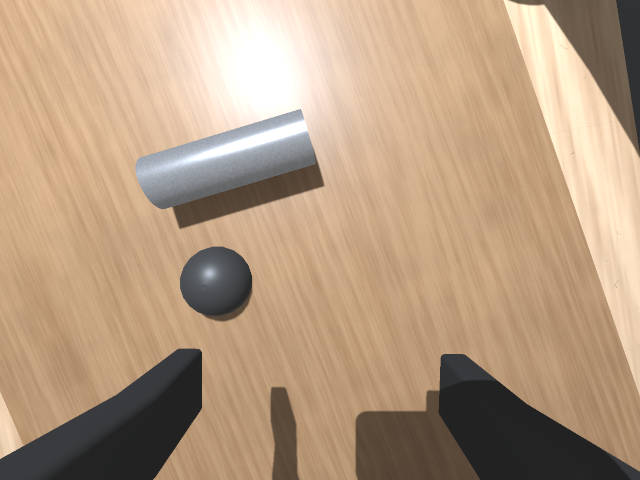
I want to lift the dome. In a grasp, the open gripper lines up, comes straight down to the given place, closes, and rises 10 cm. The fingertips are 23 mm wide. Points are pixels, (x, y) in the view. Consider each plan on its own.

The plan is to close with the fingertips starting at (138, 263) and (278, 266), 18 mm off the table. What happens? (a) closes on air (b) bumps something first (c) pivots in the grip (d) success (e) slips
e

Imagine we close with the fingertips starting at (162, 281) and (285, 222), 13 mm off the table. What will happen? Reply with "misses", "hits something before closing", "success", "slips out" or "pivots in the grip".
slips out

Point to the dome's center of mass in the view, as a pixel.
(213, 283)
